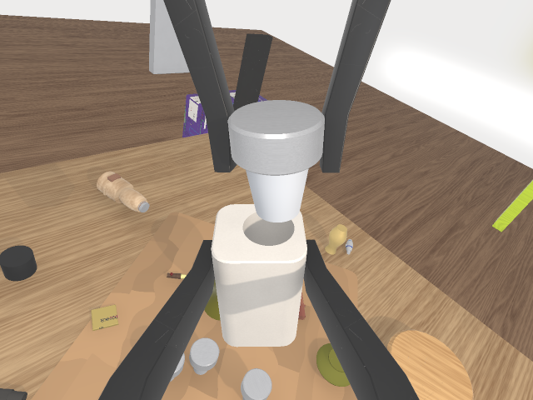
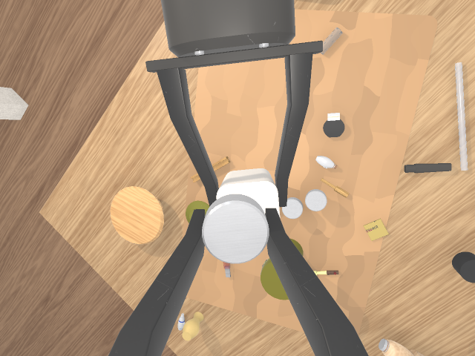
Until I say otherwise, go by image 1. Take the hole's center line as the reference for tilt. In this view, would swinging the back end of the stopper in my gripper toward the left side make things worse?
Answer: Yes
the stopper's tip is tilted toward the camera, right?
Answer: yes
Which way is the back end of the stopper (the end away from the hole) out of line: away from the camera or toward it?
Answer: Away from the camera
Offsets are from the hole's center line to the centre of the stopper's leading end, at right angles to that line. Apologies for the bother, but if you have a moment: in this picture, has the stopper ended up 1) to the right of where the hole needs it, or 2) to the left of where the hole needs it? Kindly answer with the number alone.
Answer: 1
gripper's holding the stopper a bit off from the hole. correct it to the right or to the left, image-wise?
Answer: to the left
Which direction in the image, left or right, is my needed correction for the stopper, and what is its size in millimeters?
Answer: Left, 3.5 mm
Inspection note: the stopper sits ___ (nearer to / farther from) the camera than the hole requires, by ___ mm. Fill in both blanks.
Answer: Nearer to, 8.7 mm
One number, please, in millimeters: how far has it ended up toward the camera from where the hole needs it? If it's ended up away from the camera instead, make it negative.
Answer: +8.7 mm
